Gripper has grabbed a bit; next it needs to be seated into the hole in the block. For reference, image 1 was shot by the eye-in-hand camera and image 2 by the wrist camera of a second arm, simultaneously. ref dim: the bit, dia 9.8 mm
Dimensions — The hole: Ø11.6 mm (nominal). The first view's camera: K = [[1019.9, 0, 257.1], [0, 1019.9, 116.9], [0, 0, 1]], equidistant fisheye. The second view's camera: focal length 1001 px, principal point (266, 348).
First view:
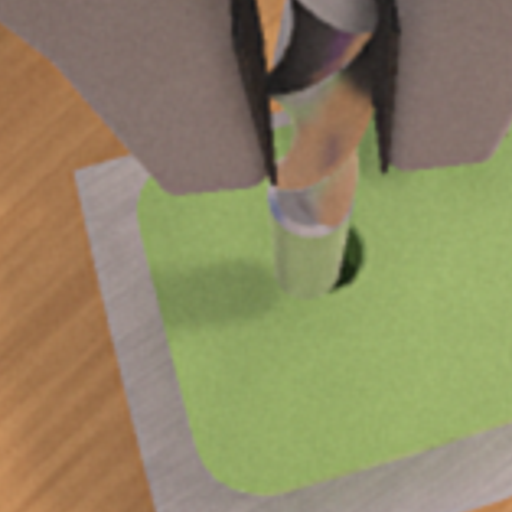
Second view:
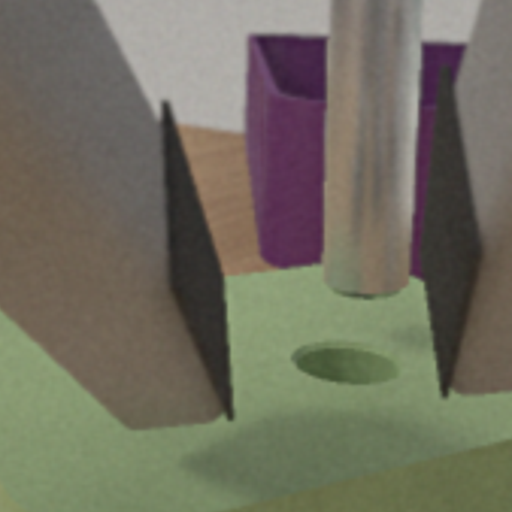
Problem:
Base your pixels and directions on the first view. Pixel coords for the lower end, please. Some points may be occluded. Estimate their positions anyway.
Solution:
(306, 269)
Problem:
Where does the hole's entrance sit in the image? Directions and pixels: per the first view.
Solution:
(326, 253)
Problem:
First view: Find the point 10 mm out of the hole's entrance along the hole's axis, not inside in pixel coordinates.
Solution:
(325, 236)
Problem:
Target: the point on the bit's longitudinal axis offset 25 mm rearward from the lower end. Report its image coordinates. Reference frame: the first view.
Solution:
(309, 226)
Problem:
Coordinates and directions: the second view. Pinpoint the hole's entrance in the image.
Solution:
(348, 361)
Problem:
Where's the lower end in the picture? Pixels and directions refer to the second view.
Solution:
(365, 288)
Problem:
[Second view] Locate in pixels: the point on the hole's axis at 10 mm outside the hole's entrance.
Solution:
(355, 276)
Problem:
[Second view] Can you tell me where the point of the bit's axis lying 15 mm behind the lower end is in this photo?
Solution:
(370, 156)
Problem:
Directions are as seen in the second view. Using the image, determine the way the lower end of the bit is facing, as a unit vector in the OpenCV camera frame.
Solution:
[0.00, 0.94, 0.35]
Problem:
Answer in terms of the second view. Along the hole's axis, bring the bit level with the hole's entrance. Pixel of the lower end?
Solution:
(360, 346)
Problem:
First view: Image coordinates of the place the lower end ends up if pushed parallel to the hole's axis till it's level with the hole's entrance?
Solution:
(307, 279)
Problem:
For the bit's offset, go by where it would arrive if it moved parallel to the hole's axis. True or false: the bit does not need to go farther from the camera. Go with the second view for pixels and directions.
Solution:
True
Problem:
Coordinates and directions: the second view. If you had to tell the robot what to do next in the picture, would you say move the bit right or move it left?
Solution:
I'd say move it left.
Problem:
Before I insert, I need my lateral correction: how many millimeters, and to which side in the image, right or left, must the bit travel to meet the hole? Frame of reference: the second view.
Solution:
1.2 mm, left
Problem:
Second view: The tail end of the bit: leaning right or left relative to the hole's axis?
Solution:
left
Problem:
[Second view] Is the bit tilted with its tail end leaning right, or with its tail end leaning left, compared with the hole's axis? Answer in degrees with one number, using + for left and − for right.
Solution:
3.0
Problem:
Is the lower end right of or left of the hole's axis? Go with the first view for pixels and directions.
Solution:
left
